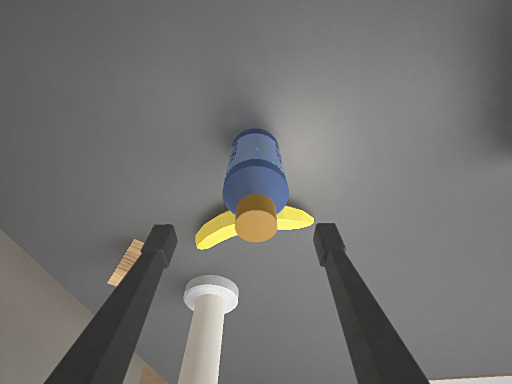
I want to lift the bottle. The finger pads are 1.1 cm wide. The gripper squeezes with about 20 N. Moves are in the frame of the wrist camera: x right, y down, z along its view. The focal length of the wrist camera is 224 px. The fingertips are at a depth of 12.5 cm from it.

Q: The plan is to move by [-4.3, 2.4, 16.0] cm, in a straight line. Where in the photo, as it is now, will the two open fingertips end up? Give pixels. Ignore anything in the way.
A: [187, 229] and [247, 228]

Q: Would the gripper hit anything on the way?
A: Yes.

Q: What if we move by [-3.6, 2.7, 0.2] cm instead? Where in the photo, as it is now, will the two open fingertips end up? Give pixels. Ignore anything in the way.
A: [113, 279] and [249, 278]

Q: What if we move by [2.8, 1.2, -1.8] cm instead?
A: [221, 264] and [382, 263]

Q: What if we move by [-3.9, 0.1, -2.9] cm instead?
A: [62, 246] and [241, 245]

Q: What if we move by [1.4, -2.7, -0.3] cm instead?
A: [199, 185] and [340, 184]

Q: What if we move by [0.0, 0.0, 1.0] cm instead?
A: [182, 230] and [309, 229]

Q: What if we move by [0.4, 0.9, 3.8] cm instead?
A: [200, 235] and [305, 234]

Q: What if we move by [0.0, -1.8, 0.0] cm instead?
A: [176, 200] and [313, 199]

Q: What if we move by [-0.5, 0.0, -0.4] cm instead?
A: [165, 234] and [307, 233]
